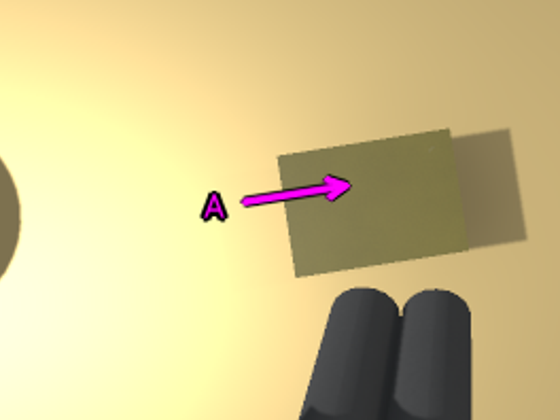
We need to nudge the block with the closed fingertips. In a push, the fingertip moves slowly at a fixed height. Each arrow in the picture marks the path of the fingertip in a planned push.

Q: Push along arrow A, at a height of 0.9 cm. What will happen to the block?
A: It slides, and turns clockwise by about 10° (seen from above).

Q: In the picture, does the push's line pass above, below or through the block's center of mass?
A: Above it

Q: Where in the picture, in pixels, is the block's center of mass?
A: (377, 204)

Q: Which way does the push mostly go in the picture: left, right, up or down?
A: right

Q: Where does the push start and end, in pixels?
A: From (245, 201) to (345, 185)
